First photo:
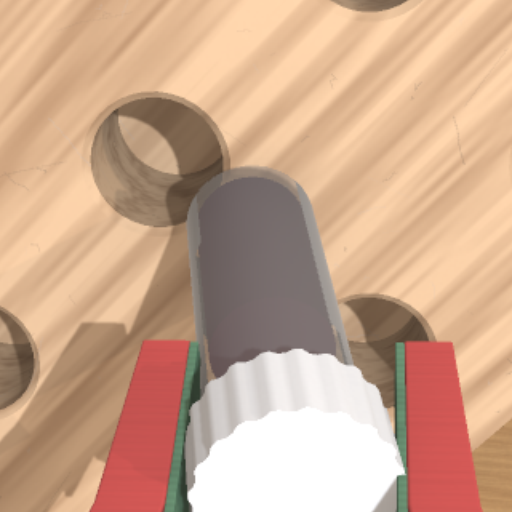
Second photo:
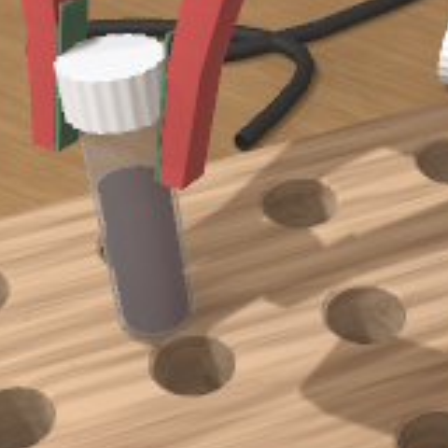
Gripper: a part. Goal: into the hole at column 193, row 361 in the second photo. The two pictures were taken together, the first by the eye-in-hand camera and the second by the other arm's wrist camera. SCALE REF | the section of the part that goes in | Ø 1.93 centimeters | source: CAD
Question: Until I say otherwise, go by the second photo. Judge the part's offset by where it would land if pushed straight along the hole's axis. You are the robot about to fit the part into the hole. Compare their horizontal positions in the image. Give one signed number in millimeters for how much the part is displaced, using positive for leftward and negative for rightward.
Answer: +7.3 mm
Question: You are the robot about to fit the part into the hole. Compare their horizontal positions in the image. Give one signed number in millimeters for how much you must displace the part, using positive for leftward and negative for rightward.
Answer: -7.3 mm
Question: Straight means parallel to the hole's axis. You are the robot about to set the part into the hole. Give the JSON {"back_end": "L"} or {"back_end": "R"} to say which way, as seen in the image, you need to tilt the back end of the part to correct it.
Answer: {"back_end": "R"}
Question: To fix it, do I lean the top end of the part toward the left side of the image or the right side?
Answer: Right side
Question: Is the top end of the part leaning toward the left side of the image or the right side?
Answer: Left side
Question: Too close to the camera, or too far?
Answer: Too far.
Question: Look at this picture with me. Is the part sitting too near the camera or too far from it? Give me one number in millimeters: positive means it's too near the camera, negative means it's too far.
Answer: -14.5 mm
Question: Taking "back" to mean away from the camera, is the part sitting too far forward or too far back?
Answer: too far back
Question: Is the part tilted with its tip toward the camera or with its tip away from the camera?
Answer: It's tilted 11° with its tip toward the camera.
